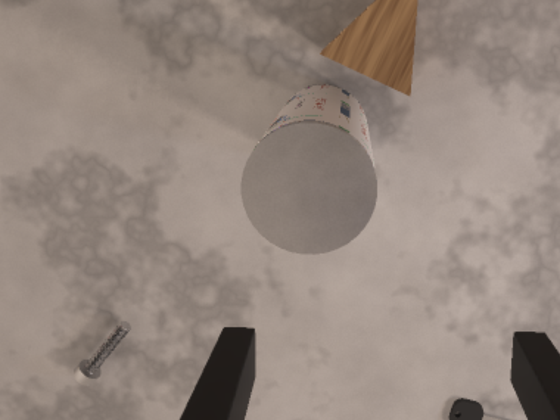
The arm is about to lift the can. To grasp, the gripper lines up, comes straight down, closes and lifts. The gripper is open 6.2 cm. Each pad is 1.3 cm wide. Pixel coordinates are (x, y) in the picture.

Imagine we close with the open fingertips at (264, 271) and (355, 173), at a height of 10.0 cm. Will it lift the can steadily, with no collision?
No
